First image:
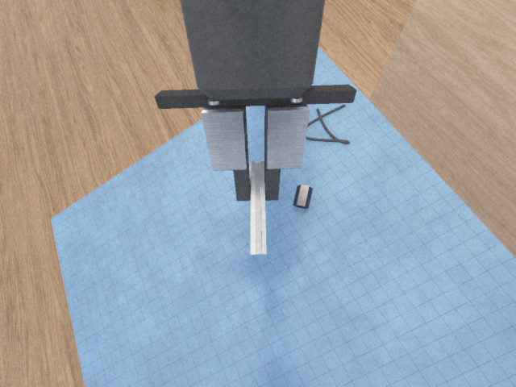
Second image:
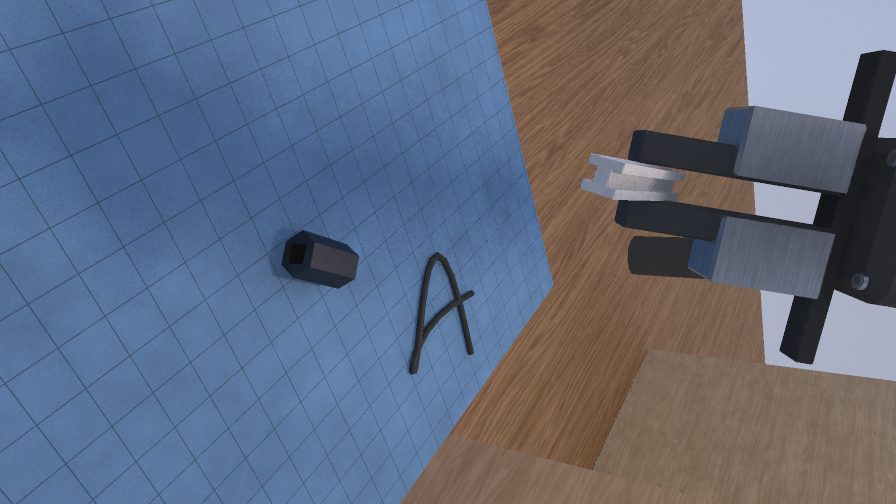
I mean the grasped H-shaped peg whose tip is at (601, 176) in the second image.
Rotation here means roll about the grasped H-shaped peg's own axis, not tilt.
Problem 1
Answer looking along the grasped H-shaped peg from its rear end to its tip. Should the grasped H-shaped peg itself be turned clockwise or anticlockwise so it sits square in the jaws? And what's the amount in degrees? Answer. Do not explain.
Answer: Clockwise, 7 deg
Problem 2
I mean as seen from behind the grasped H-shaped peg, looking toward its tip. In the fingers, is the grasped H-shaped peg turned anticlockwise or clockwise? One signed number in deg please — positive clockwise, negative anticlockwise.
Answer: -7
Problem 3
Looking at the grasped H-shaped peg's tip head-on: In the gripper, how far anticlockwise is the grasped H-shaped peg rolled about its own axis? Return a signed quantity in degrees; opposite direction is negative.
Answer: -7
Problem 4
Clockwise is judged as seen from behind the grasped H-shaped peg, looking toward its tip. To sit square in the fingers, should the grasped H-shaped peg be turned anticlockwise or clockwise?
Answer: Clockwise
